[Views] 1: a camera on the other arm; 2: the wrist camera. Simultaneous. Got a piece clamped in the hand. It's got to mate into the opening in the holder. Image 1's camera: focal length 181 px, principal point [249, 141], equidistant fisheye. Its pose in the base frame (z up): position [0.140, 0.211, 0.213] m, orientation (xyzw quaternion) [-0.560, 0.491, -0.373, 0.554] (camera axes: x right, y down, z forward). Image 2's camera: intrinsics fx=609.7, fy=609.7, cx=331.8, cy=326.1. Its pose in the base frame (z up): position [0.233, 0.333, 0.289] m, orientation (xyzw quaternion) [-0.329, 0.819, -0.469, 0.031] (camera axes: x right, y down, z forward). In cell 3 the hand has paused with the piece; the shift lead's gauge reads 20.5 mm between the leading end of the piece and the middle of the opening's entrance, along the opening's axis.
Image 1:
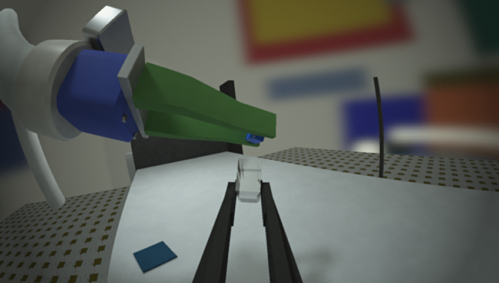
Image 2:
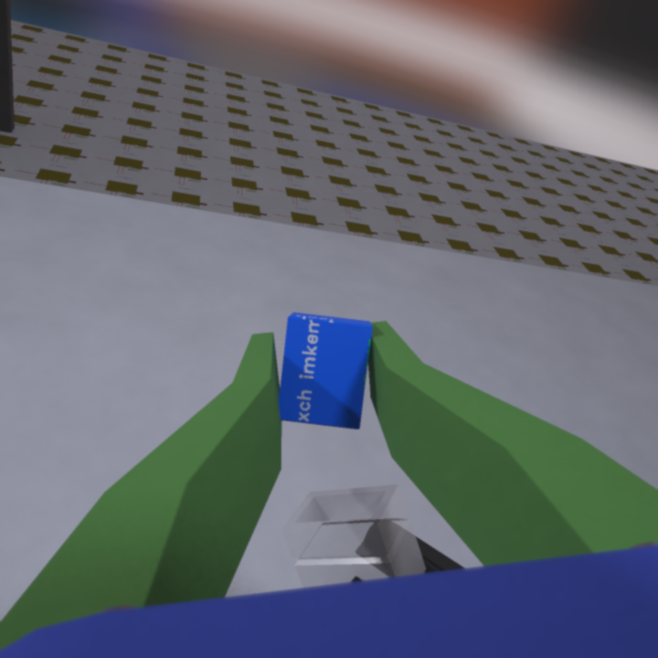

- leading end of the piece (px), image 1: [253, 141]
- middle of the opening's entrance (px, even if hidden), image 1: [250, 166]
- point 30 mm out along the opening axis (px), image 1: [252, 131]
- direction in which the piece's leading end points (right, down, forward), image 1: [-0.30, 0.94, -0.18]
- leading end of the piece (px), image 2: [319, 419]
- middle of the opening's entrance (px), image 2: [340, 506]
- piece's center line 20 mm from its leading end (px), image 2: [329, 328]
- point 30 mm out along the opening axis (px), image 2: [297, 382]
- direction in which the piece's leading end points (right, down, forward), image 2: [-0.12, 0.99, 0.10]
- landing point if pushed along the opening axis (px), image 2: [347, 502]
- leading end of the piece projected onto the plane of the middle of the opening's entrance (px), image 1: [252, 165]
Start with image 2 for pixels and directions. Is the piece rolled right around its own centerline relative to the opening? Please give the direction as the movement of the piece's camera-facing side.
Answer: yes
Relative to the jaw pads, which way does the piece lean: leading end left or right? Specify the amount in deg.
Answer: left, 12 degrees
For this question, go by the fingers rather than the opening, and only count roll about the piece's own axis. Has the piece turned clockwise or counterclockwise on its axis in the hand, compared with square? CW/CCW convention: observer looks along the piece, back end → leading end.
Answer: clockwise
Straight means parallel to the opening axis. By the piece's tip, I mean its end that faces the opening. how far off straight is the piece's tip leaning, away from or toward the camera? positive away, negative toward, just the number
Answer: -3°
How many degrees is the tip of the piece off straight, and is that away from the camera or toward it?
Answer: 3°, toward the camera
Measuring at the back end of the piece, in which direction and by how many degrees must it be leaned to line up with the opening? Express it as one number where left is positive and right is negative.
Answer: +25°
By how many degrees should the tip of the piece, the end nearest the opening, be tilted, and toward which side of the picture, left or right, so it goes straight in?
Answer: 25° to the right
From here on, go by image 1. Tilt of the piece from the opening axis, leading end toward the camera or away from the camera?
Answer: away
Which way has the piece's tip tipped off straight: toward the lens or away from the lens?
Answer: Away from the lens, by 21°.
